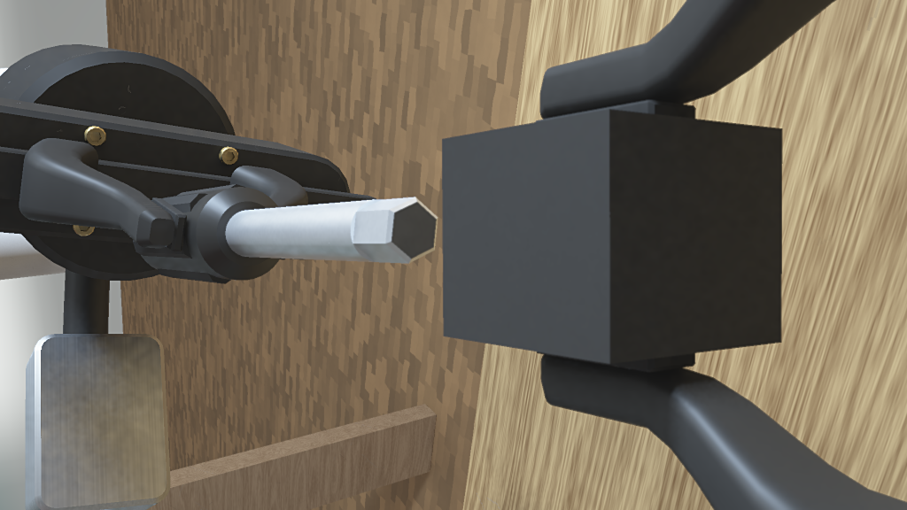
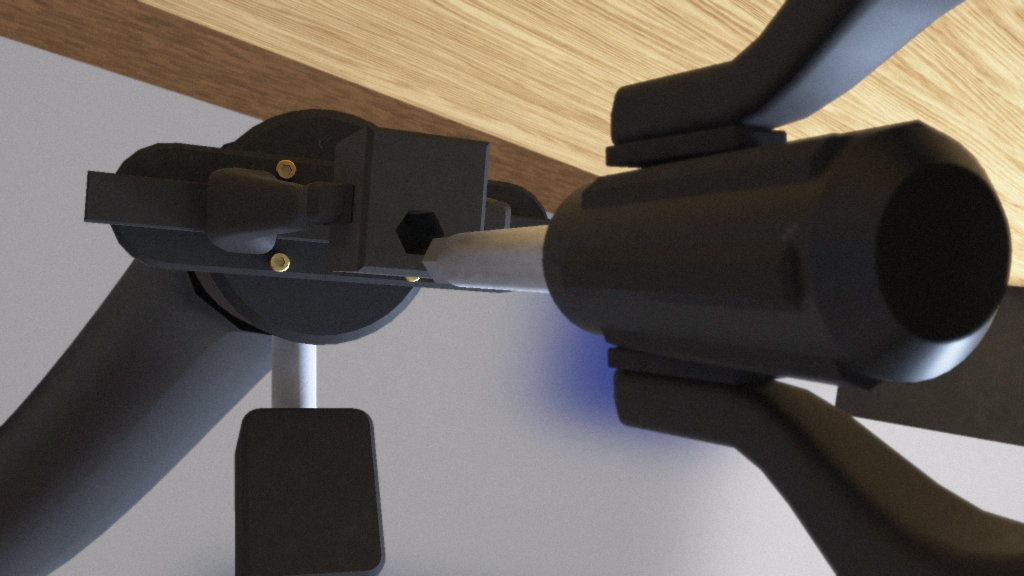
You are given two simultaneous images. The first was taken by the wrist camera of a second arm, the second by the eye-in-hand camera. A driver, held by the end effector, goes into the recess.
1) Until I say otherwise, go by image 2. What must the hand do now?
Roll the driver 7 deg clockwise, as seen from its rear end. Move the driver 5.4 mm toward the top of the picture and 1.2 mm to the near side. Then slide it straight in.
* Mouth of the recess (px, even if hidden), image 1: (490, 244)
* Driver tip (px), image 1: (414, 230)
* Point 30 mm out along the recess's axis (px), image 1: (378, 243)
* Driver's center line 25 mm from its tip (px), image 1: (333, 231)
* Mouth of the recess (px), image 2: (420, 232)
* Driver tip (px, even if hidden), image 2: (445, 260)
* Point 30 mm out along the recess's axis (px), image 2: (472, 226)
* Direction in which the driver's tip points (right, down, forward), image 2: [-0.38, -0.03, 0.92]
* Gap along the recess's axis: 10.7 mm
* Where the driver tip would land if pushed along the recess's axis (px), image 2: (428, 260)
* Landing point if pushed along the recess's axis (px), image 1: (458, 229)
